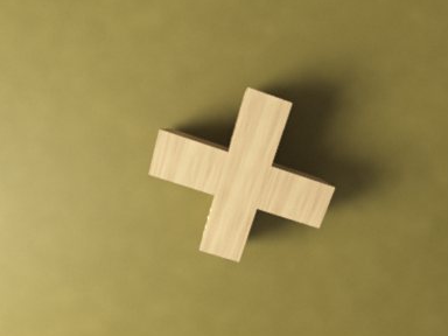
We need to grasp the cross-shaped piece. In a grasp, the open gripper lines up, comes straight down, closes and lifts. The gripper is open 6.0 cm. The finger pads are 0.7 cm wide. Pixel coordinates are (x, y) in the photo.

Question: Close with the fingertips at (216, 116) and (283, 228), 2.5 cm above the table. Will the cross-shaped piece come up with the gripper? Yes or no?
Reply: Yes
